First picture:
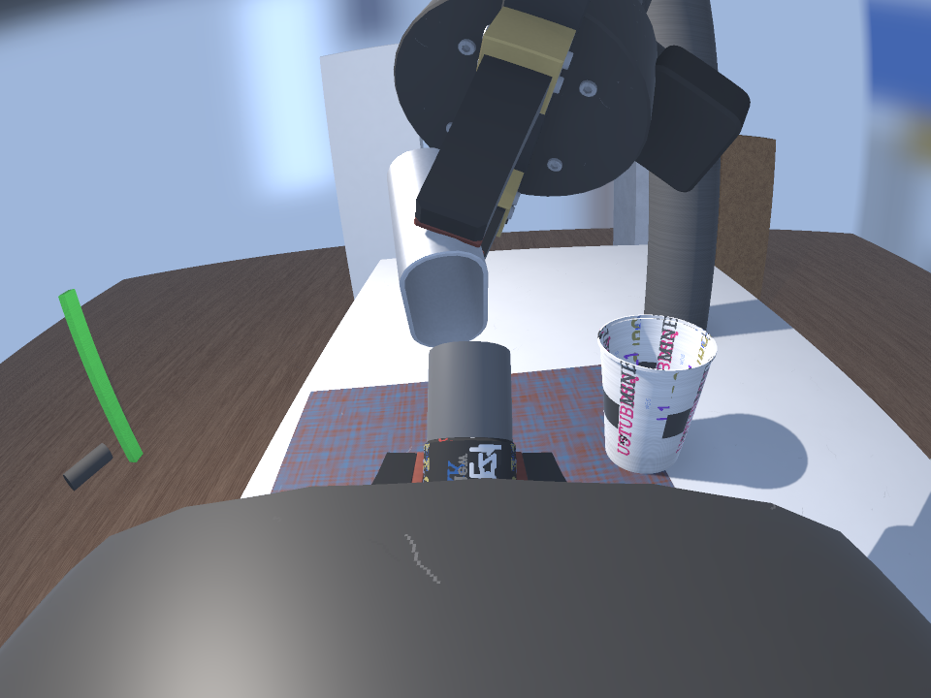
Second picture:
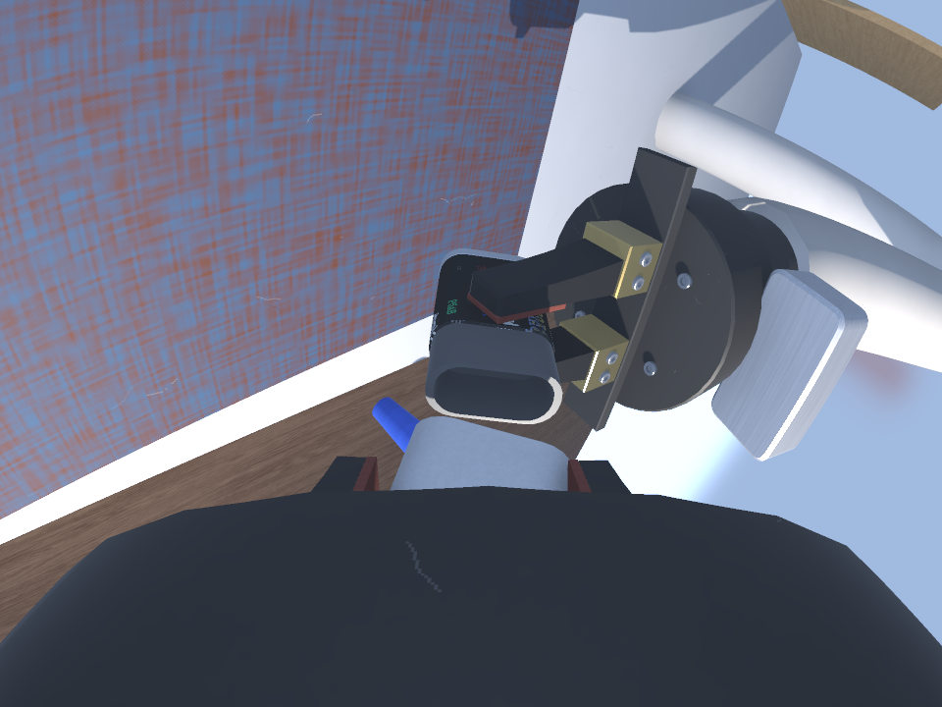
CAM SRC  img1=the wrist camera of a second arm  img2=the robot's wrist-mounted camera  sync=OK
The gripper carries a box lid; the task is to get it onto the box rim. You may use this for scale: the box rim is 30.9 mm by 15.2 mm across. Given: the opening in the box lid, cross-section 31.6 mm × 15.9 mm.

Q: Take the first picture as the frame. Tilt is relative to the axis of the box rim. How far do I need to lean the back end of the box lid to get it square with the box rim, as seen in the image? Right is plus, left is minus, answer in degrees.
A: 10°
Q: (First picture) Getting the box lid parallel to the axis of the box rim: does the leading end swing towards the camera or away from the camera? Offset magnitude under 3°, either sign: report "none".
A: away
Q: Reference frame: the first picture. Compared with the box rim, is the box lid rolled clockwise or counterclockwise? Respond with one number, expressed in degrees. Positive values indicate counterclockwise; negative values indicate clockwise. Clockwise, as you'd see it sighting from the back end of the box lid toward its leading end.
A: -1
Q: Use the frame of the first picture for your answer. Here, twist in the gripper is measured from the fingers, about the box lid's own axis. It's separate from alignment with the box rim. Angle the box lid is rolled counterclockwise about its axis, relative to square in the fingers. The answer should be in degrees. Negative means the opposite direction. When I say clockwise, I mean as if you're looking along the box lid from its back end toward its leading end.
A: -7
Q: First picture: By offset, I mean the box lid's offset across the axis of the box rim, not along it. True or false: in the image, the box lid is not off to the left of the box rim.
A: False
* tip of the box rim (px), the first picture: (469,367)
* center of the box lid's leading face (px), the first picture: (447,306)
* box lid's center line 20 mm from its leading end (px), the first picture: (433,240)
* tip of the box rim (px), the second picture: (494,395)
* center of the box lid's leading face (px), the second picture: (491,454)
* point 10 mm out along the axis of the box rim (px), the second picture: (495,426)
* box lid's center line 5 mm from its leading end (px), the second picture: (486,474)
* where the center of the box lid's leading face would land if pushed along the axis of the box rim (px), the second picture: (490,411)
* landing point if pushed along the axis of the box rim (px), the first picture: (446,367)
